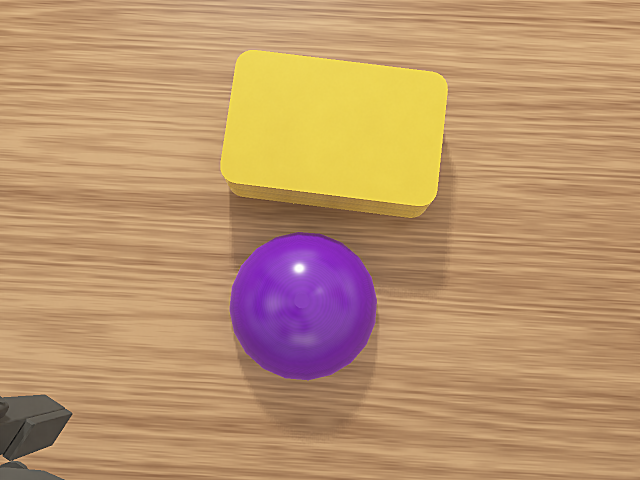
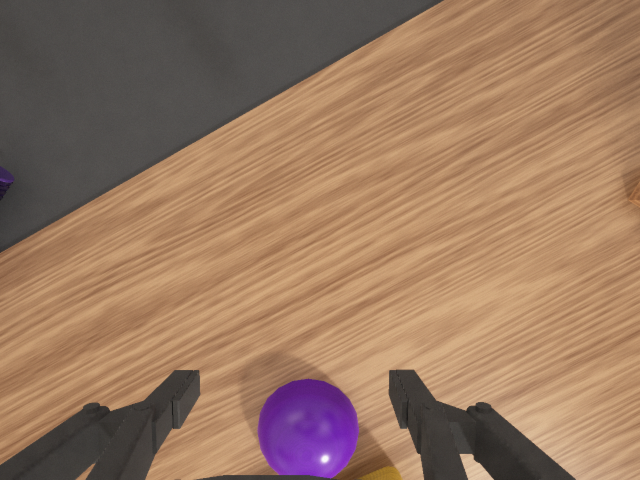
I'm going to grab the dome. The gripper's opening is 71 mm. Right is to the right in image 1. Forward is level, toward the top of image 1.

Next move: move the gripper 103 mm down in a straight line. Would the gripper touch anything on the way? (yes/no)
yes
